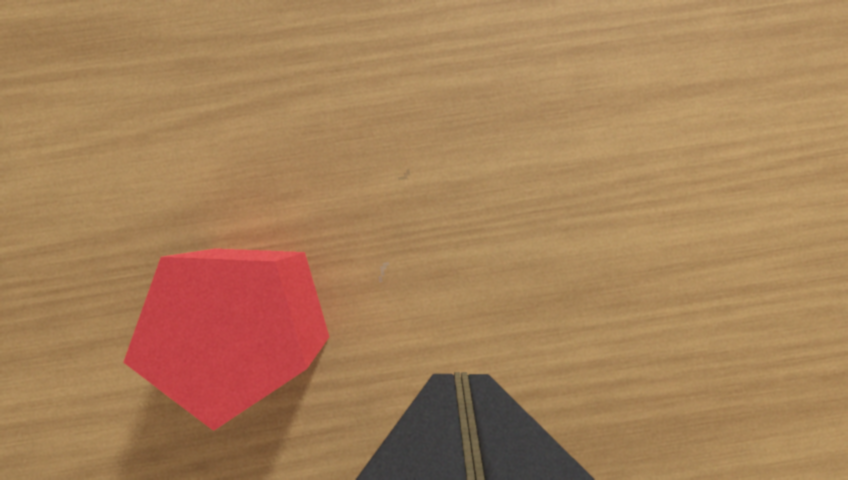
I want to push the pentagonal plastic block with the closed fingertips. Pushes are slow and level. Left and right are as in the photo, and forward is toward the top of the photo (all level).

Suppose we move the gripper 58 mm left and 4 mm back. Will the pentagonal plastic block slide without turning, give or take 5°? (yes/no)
no
